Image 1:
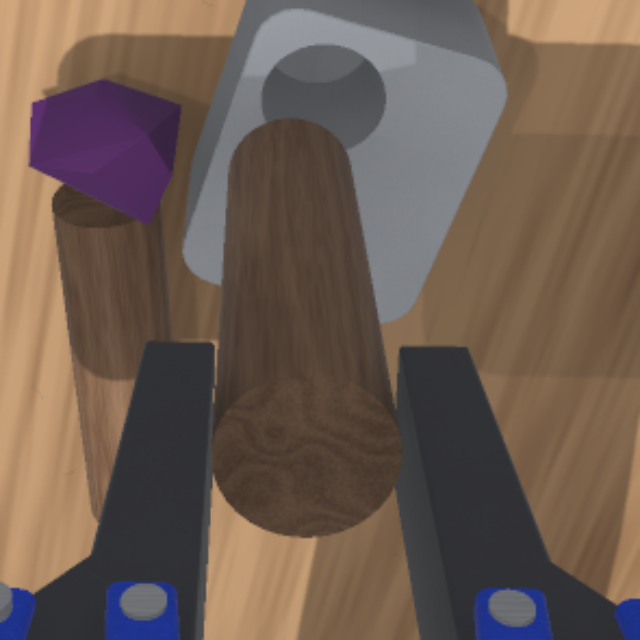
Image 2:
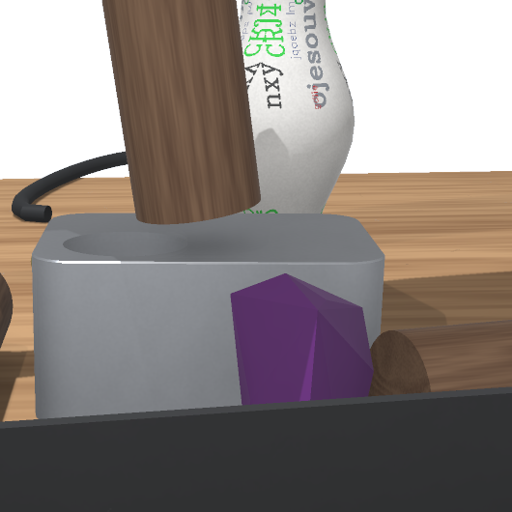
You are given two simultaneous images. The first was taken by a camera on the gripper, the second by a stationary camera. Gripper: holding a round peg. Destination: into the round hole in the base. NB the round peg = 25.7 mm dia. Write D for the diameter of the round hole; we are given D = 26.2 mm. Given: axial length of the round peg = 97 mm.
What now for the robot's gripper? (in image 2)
Swing the round peg's tail end 9 degrees right and 2 degrees away from the camera, pivoting on its tip. Shift the round peg 15 mm left and 3 mm away from the camera. Then slide it straight in.
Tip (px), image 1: (290, 176)
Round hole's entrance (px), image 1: (323, 100)
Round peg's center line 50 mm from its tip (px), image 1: (296, 290)
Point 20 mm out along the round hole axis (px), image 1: (327, 149)
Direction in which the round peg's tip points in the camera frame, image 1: [0.00, -0.30, 0.96]
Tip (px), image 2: (198, 207)
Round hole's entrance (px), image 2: (125, 243)
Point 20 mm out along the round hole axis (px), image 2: (125, 147)
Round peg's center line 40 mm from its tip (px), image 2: (169, 7)
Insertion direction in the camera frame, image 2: [0.01, 0.96, 0.29]
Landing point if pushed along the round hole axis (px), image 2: (197, 246)
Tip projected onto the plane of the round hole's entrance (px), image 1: (289, 156)
